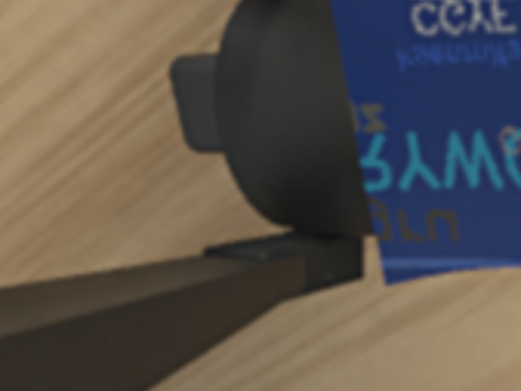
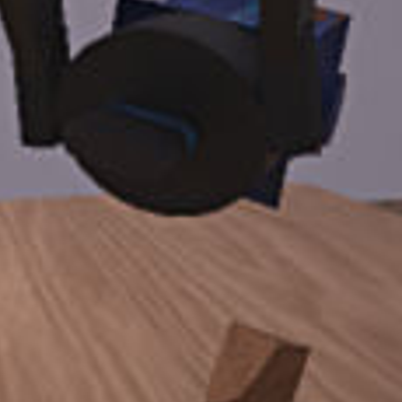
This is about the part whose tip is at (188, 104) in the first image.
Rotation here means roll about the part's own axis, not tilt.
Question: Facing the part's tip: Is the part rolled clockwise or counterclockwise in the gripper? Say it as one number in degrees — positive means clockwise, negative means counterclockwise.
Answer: 17
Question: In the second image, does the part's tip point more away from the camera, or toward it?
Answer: Toward
